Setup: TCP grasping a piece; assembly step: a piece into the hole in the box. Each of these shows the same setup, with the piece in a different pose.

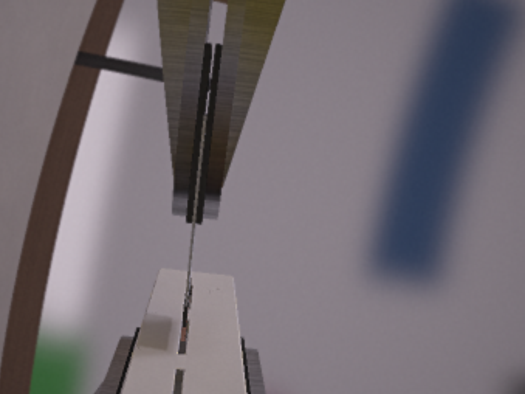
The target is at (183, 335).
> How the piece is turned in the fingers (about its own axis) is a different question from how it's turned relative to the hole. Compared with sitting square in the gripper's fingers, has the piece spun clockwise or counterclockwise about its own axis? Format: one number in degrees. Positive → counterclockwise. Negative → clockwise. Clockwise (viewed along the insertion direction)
0.0

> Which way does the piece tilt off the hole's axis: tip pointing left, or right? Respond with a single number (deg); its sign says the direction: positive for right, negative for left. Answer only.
0.0

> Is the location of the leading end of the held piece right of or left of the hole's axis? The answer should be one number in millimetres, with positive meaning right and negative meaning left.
0.0

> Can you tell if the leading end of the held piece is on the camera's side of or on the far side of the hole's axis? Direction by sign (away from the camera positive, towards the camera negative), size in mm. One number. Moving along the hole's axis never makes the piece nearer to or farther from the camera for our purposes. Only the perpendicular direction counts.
0.0

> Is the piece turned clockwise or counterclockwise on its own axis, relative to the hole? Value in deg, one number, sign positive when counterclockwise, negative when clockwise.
0.0

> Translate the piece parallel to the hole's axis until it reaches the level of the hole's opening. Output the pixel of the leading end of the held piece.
(183, 335)

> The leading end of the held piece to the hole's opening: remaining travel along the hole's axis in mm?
3.7 mm

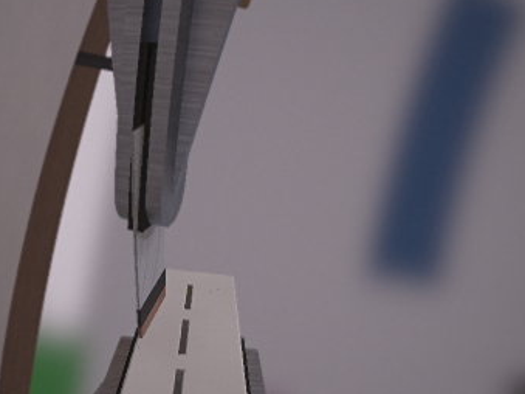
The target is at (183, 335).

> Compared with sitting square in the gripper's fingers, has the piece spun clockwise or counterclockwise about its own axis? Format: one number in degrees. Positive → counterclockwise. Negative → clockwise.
0.1

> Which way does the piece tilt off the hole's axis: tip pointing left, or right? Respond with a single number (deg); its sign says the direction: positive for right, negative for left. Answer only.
3.7

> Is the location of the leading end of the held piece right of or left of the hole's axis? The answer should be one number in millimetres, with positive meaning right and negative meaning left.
-9.1

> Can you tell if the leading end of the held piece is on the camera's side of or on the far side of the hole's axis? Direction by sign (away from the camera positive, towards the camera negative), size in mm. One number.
3.6

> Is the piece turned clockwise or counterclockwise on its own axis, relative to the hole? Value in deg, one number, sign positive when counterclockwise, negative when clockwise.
-13.1

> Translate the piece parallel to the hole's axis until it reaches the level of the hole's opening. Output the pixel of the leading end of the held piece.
(152, 326)

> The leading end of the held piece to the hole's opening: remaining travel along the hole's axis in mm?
3.6 mm

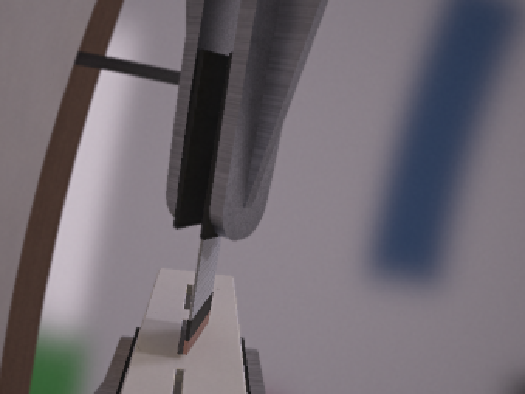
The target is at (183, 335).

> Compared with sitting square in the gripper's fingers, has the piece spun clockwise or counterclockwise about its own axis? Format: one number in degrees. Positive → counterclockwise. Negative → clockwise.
22.9

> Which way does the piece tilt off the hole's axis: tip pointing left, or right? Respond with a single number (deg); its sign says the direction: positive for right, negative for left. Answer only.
-2.6

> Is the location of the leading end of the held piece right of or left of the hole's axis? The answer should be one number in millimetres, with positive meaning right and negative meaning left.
3.5

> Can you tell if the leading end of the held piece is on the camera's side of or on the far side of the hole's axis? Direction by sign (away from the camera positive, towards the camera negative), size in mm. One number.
-3.5

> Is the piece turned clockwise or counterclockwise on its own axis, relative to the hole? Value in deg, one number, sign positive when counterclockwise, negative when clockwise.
-15.4

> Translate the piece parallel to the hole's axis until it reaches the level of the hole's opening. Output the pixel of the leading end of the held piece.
(195, 342)

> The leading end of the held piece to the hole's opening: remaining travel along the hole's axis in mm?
1.7 mm

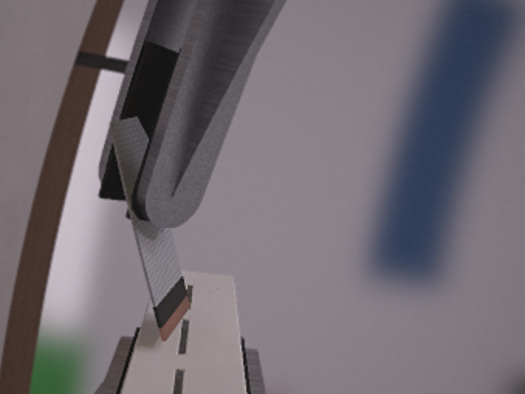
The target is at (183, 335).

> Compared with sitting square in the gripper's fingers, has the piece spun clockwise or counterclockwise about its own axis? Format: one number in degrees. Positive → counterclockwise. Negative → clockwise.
33.0

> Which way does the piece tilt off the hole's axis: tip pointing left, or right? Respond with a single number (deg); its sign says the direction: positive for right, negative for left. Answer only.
17.3

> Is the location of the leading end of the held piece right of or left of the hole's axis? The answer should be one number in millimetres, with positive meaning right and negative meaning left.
-2.2

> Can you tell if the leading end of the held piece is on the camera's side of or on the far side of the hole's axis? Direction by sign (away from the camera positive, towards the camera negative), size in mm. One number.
0.3

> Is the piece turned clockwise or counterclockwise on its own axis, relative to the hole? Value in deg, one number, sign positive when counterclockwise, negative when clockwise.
-16.7

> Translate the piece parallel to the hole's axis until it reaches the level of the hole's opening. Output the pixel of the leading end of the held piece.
(176, 334)

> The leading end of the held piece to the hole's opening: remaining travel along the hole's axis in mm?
3.5 mm

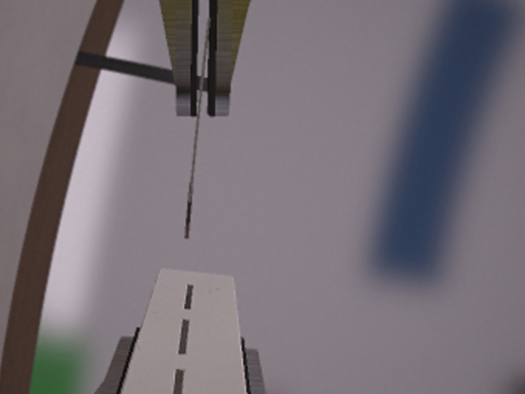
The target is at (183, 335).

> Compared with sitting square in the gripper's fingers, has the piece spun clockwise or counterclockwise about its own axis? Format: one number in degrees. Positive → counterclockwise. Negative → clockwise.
-0.6

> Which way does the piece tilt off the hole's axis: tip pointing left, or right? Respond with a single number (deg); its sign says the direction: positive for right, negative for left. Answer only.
0.3

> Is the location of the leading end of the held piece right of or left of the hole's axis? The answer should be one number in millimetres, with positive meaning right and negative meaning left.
-1.8

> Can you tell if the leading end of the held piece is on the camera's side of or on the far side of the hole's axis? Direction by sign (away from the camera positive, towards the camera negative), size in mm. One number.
12.1

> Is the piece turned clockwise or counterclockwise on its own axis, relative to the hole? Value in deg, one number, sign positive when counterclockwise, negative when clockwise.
2.1

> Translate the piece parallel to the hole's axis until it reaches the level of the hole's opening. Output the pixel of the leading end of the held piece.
(179, 315)

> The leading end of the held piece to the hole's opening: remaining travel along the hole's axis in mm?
28.5 mm
